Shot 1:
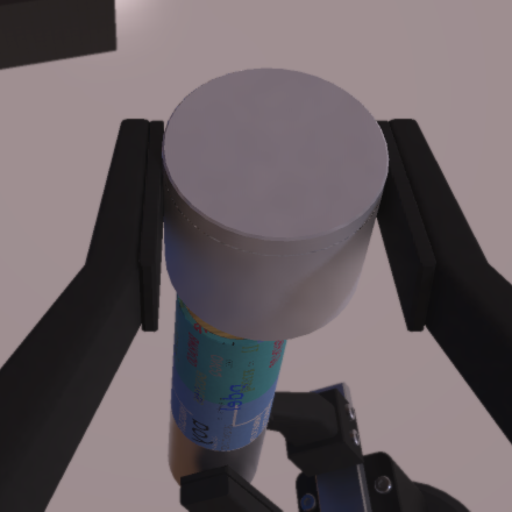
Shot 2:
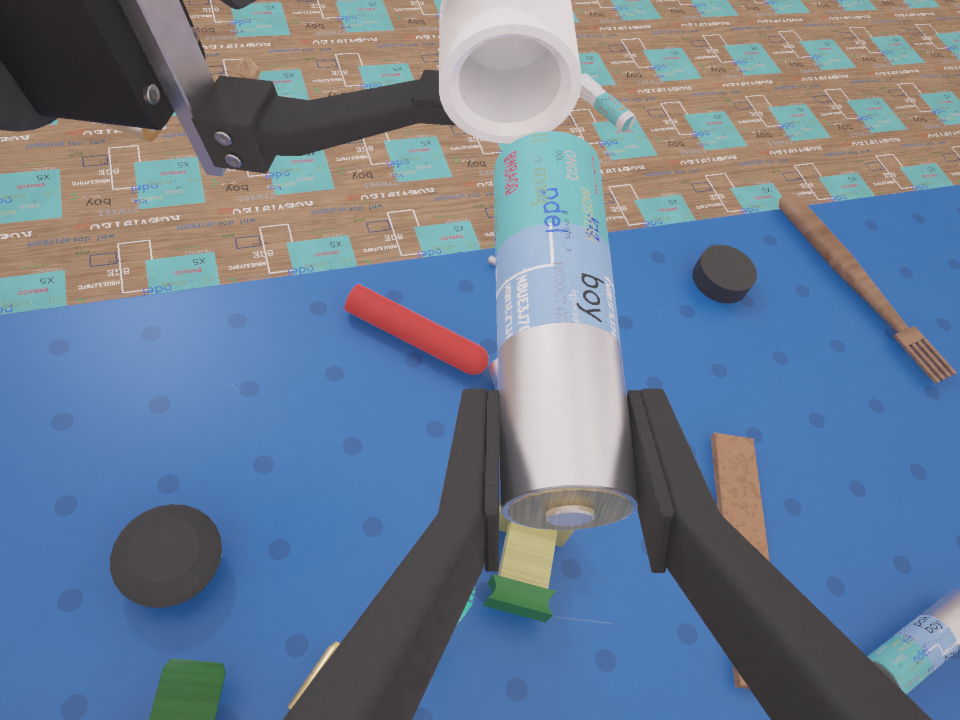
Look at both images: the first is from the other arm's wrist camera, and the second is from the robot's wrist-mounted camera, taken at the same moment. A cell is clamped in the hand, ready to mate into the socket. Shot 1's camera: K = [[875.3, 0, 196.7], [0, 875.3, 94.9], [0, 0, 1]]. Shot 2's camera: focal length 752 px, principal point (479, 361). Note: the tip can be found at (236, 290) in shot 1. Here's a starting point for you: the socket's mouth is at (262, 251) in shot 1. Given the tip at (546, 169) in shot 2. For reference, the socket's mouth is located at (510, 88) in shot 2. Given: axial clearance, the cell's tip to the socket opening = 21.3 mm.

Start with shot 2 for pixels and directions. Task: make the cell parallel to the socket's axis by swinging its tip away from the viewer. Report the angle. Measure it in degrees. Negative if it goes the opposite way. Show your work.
Tip at (546, 169)
50 mm back along its center line: (561, 394)
If it were straight, that would be at (566, 389)
The difference has a component of 4.9 px away from the viewer
At about 2.93 px/mm, that's 4.9 / 2.93 = 1.7 mm
Its tail end leans asin(1.7 / 50) = 2° that way, so its tip points toward the viewer
Final answer: 2

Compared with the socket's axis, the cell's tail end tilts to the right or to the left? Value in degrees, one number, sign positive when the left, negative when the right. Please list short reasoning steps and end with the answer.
Tip at (546, 169)
50 mm back along its center line: (561, 394)
If it were straight, that would be at (566, 389)
The difference has a component of 5.4 px to the left
At about 6.1 px/mm, that's 5.4 / 6.1 = 0.9 mm
Its tail end leans asin(0.9 / 50) = 1° that way, so its tip points to the right
Final answer: 1

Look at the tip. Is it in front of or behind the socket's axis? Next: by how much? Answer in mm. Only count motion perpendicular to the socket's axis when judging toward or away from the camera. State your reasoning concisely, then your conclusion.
Shot 2: tip at (546, 169), socket at (510, 88)
Shot 1: tip at (236, 290), socket at (262, 251)
Let g be the gap along the axis, d the offset away from shot 2's camera, and s the offset to the right in shot 2
s ≈ 6.1 mm
In shot 2 it looks 15.7 mm out along the axis: 0.63 g + 0.78 d - 0.02 s = 15.7
In shot 1 it looks -3.8 mm across the axis (right is positive): -1.0 d - 0.1 s = -3.8
Solving: g = 21.2 mm, d = 3.2 mm
Final answer: 3.2 mm behind

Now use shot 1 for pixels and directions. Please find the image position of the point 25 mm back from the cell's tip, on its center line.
(226, 360)

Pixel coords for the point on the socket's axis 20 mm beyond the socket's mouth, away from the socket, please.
(255, 318)

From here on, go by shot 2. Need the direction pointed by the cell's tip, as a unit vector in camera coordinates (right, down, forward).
[-0.01, -0.87, 0.49]

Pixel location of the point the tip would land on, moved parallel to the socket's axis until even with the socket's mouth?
(539, 97)

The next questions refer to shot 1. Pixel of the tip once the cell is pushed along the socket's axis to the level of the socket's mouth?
(242, 218)

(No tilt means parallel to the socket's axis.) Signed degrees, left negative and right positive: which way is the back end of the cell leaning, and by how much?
-2°

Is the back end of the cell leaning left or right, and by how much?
Left, 2°
